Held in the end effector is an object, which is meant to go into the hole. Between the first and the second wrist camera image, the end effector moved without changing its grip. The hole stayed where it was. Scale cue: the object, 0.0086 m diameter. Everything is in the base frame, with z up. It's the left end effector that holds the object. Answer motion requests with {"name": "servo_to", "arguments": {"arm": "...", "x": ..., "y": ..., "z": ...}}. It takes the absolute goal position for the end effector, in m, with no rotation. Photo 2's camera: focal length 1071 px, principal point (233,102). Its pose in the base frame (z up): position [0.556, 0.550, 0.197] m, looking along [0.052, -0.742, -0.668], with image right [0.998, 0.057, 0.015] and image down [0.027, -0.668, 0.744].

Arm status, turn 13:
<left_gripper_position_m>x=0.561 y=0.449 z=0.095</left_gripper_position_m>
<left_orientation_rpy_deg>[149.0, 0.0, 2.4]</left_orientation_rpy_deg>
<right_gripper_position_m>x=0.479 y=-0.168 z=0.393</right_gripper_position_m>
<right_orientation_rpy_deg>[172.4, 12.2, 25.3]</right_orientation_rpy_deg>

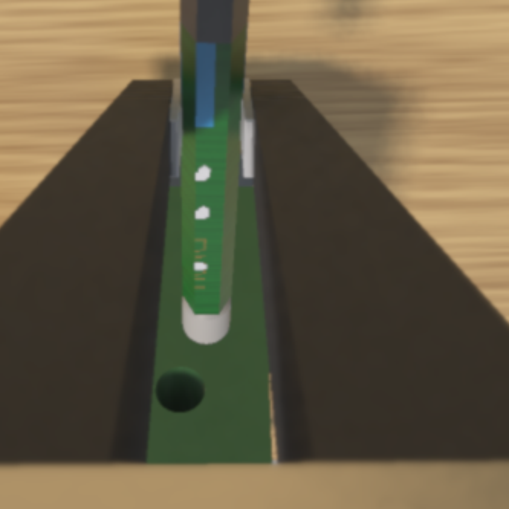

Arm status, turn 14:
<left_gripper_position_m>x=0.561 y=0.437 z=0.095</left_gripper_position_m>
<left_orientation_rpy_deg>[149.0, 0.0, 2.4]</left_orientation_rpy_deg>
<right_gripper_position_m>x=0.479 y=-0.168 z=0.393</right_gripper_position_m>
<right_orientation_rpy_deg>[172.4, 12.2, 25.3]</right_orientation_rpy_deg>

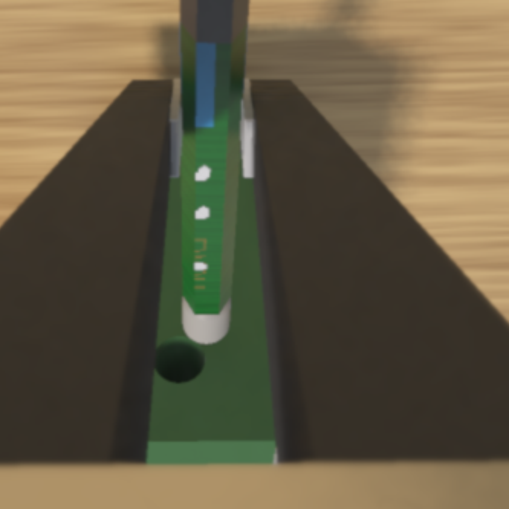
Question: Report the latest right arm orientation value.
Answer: [172.4, 12.2, 25.3]

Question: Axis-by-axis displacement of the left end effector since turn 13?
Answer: x=0.000 y=-0.012 z=0.000

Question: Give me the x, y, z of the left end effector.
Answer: x=0.561 y=0.437 z=0.095

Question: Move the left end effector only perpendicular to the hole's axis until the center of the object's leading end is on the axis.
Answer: {"name": "servo_to", "arguments": {"arm": "left", "x": 0.556, "y": 0.437, "z": 0.099}}
